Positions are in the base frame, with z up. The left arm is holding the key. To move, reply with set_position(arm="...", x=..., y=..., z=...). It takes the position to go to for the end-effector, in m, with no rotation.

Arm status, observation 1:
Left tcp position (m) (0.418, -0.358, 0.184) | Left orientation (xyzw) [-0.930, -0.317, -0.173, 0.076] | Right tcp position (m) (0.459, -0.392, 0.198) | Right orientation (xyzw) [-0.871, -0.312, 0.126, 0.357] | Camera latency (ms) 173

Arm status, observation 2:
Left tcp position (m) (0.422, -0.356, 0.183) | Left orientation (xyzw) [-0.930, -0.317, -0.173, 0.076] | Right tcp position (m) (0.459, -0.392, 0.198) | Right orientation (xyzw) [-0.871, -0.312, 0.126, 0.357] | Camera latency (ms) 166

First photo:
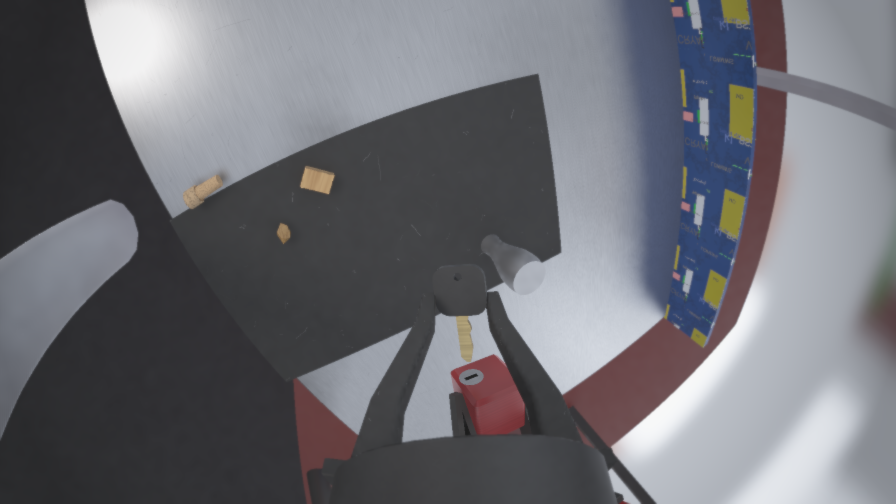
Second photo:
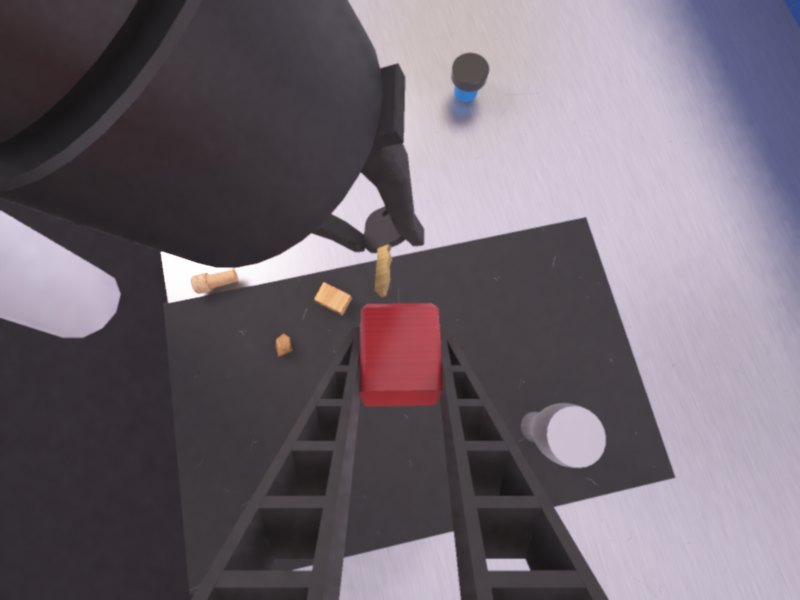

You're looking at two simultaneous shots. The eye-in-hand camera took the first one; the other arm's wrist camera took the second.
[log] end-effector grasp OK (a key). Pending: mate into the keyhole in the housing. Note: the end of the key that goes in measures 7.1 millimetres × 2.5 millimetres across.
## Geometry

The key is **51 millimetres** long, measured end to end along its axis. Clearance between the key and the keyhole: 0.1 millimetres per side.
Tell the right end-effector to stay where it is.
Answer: set_position(arm="right", x=0.459, y=-0.392, z=0.198)
